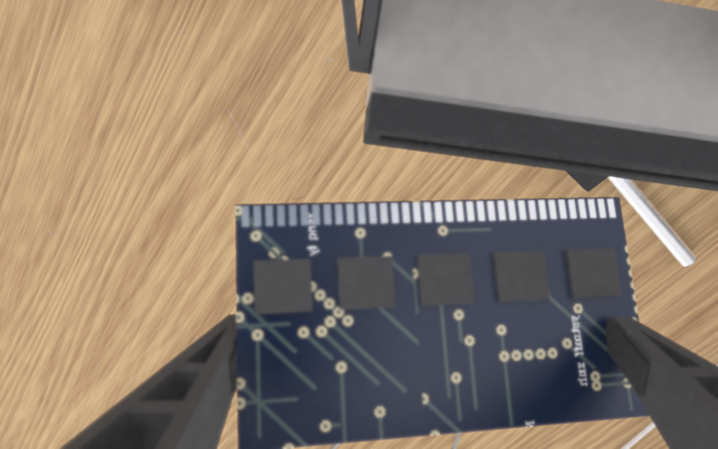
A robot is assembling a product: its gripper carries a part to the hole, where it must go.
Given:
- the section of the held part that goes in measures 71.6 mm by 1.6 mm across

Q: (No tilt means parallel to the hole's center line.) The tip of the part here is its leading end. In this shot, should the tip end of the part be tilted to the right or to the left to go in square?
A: It should be tilted to the right.

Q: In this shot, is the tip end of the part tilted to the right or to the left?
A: It's tilted to the left.

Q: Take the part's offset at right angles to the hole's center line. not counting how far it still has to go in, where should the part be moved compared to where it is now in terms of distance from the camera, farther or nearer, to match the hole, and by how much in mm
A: farther, 8 mm

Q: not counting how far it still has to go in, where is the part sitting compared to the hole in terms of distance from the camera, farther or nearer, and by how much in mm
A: nearer, 8 mm

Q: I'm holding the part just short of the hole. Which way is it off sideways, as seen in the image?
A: Left.

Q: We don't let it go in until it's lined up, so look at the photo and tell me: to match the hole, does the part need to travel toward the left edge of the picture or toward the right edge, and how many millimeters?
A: Toward the right edge, 23 mm

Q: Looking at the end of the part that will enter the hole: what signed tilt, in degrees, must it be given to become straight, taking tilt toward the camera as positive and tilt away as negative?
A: -6°

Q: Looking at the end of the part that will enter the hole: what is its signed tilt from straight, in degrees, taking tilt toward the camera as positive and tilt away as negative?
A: 6°
